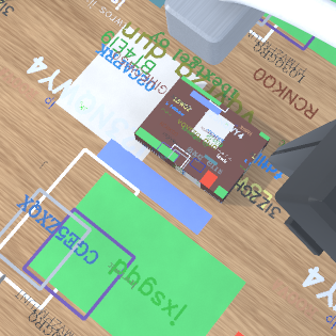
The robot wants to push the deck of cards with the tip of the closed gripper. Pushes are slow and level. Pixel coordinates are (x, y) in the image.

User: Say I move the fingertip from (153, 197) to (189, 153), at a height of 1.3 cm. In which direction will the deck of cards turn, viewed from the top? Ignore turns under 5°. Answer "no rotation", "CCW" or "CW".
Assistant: no rotation
